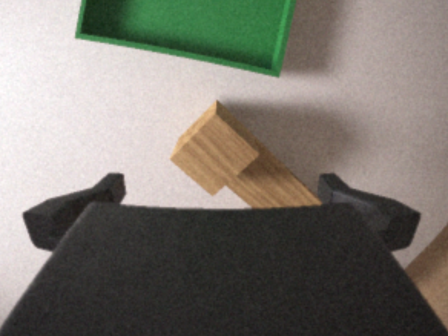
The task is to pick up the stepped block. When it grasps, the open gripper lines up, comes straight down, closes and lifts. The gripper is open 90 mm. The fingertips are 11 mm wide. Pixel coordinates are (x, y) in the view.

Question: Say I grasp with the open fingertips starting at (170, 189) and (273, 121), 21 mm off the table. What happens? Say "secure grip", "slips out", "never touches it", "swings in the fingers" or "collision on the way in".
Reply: secure grip
